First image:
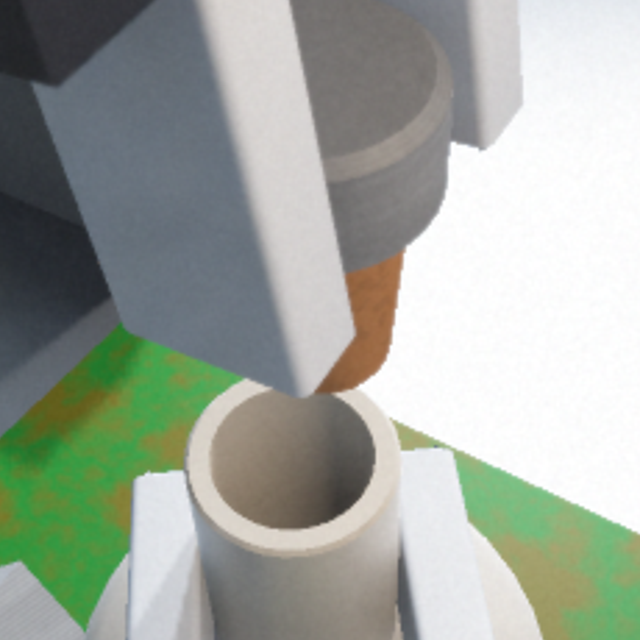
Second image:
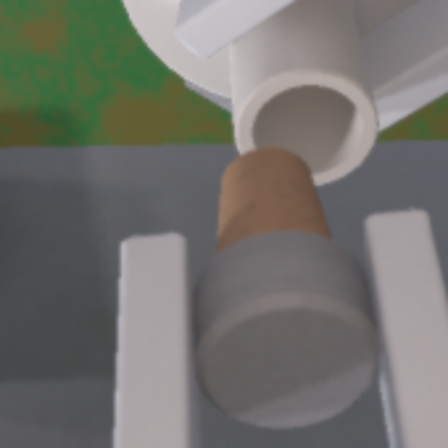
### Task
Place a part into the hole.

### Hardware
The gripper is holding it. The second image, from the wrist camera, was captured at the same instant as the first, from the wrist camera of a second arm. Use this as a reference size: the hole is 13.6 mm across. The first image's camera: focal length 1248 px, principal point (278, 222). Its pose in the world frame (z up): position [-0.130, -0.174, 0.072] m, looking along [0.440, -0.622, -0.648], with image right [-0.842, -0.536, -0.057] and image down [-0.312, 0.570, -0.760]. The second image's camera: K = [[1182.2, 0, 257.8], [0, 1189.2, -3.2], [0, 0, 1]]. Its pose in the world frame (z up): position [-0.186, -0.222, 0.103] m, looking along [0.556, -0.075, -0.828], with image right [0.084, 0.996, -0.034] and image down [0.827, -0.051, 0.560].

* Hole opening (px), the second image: (307, 131)
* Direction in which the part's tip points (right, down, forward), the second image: [-0.07, -0.50, 0.86]
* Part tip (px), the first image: (324, 338)
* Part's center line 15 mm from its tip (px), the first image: (315, 207)
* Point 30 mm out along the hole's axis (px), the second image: (334, 309)
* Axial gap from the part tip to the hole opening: 9.4 mm
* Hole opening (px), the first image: (292, 455)
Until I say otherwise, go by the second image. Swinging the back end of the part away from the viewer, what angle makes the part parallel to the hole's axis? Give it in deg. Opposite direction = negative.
0
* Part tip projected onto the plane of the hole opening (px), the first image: (327, 406)
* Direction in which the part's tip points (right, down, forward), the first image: [0.07, 0.67, 0.74]
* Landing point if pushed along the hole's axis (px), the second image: (262, 135)
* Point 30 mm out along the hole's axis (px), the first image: (270, 200)
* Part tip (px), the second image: (267, 183)
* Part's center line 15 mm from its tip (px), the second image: (278, 276)
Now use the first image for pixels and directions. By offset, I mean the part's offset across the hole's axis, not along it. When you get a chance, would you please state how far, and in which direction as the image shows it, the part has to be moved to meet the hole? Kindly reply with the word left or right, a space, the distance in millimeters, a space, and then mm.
left 3.2 mm
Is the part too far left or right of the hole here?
right
